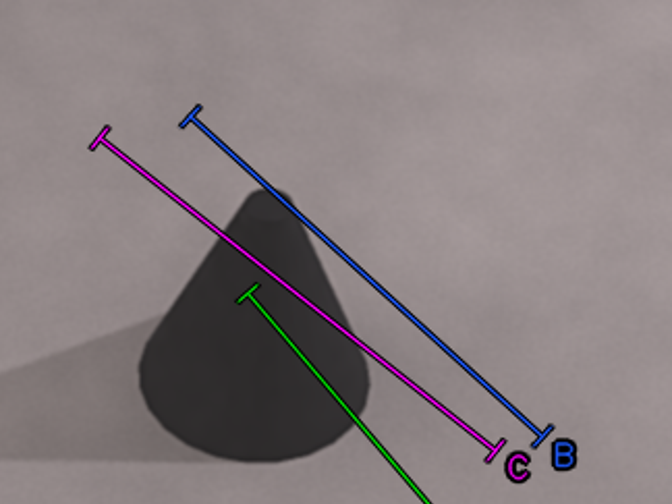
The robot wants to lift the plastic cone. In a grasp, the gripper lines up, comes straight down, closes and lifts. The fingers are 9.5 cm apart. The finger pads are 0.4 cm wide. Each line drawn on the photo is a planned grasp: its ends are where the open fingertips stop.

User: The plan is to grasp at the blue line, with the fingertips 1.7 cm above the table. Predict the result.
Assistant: The fingers miss it, and close on air.
